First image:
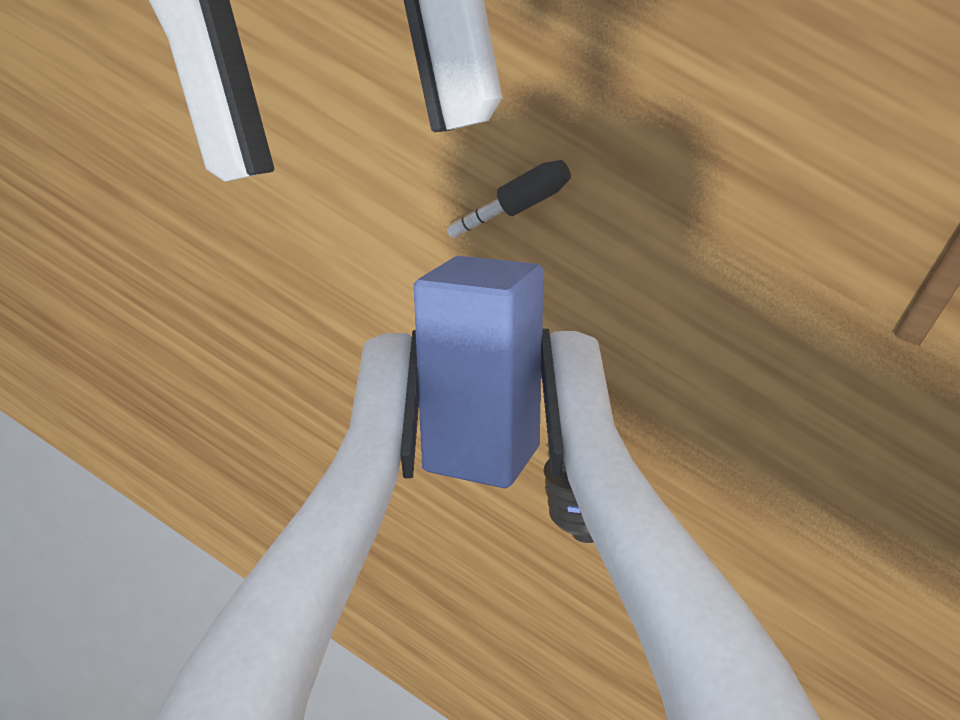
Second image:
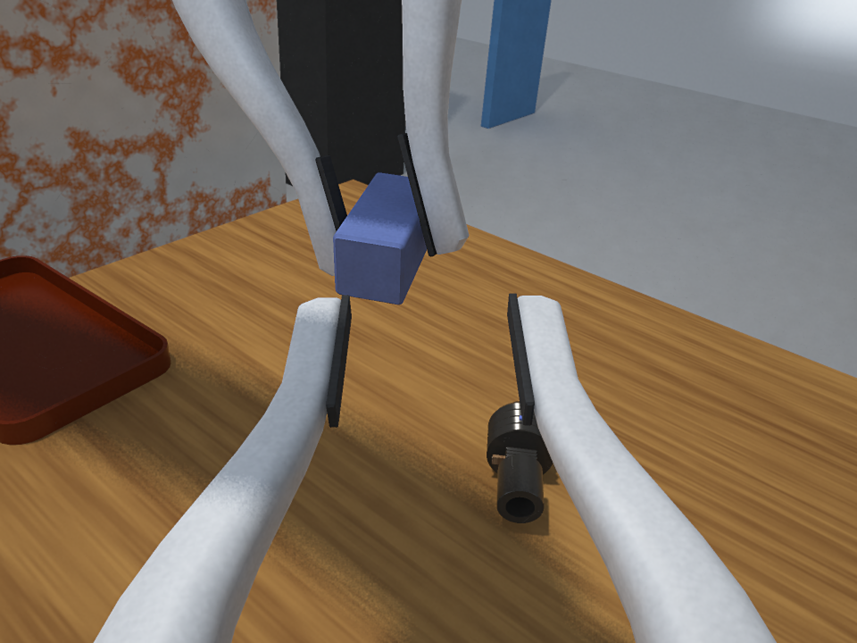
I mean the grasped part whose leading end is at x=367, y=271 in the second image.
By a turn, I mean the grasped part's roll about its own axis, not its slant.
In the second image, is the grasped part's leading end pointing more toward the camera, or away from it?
Toward

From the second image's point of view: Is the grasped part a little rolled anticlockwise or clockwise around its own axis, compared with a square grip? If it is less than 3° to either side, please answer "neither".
Clockwise

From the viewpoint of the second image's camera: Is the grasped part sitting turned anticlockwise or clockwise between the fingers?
Clockwise

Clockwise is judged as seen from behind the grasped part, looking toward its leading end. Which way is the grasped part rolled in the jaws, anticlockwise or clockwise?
Anticlockwise

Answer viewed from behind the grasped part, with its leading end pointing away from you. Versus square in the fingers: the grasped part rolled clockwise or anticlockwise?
Anticlockwise
